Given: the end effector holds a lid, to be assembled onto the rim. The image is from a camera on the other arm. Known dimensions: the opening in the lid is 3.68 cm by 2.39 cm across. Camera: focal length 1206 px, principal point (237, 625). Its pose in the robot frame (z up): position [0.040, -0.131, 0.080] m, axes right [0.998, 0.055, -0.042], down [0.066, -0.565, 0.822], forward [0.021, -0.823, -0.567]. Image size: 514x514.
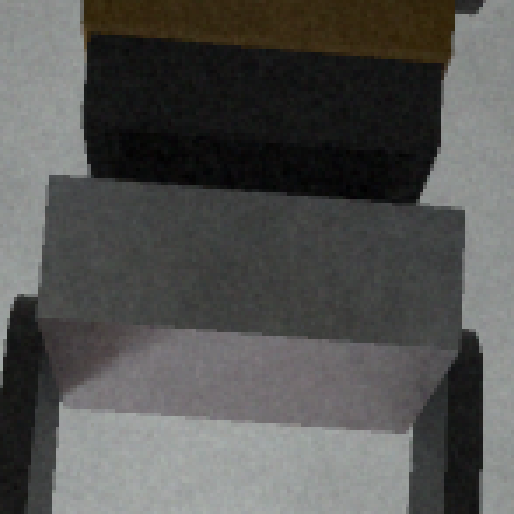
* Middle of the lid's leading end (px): (250, 252)
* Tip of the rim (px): (254, 191)
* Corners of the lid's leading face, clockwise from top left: (49, 172), (465, 206), (411, 316), (73, 289)
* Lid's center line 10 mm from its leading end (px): (244, 340)
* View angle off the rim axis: 62.4°
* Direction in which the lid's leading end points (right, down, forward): [0.06, -0.99, 0.13]
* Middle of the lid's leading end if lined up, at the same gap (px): (250, 252)
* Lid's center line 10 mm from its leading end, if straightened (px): (244, 340)
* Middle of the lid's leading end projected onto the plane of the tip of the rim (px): (254, 191)

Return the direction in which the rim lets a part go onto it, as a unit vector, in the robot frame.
[0.00, 0.45, -0.89]

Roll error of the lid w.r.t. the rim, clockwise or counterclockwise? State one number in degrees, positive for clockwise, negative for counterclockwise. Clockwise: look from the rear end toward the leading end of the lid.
0.0

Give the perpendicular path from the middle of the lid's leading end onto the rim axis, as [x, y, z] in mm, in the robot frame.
[0.0, 0.0, 0.0]

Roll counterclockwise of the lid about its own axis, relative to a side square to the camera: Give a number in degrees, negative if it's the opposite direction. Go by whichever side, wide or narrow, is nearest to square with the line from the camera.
-1.8

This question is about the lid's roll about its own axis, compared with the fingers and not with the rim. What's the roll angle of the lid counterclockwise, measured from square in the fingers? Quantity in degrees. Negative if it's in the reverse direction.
0.0
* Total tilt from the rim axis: 0.0°
